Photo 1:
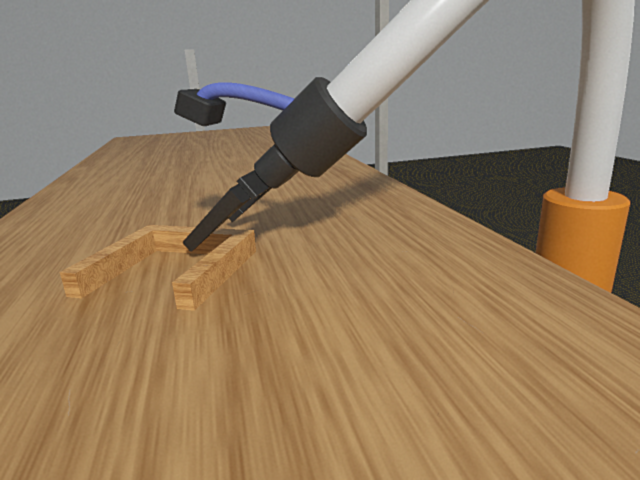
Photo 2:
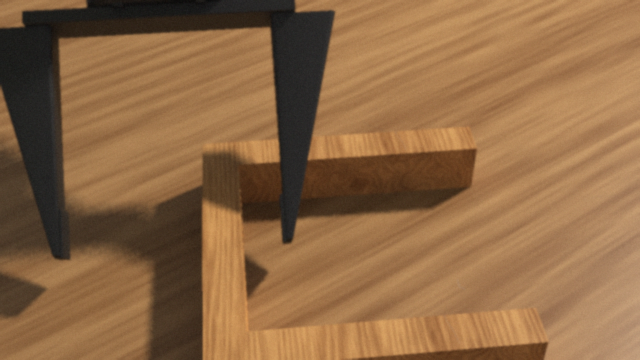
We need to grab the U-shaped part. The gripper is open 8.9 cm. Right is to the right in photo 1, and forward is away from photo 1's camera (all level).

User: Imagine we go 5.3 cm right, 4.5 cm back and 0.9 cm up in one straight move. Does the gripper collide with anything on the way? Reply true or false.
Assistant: true
